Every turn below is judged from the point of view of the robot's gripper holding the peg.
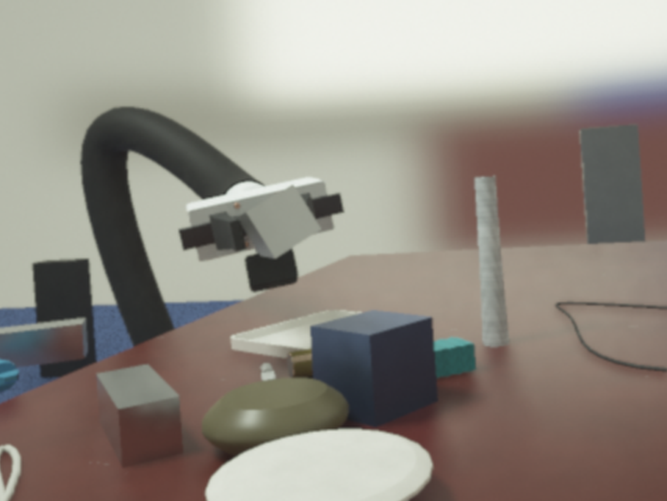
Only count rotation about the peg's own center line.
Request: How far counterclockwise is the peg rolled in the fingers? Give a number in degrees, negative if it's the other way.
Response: -18
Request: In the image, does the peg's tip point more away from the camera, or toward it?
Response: toward
